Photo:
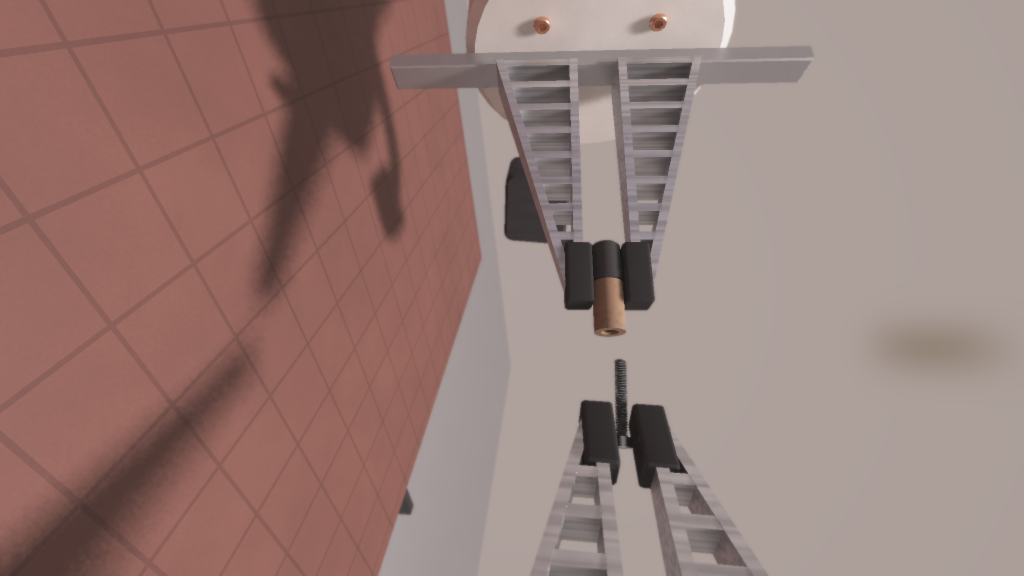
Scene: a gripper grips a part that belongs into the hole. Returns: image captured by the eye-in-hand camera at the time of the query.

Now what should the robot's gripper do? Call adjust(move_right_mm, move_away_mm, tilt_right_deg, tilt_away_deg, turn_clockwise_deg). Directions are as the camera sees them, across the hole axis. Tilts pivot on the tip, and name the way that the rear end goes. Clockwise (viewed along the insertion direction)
adjust(-2.0, 1.9, 3, 1, 0)

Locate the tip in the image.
[620, 360]

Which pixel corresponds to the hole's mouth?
[610, 332]

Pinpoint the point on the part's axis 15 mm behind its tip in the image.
[621, 426]

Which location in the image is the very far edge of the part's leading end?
[620, 361]

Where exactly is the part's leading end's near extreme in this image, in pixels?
[620, 358]

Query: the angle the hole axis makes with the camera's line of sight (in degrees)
73.3 deg

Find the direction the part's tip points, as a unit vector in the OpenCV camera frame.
[0.08, -0.92, 0.38]

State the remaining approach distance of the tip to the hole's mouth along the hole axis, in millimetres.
7 mm

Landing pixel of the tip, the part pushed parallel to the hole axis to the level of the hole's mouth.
[618, 329]

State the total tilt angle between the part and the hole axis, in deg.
2.8 deg
